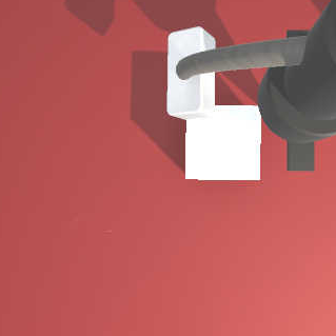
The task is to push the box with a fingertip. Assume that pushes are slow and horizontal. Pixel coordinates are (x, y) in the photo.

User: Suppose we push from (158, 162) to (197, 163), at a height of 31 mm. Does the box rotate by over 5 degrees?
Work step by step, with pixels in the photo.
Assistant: In the photo, it goes mostly right.
The center of mass is at (222, 144).
The push's line passes below the center of mass.
Pushing right, below the center of mass, turns it counterclockwise.
Answer: Yes
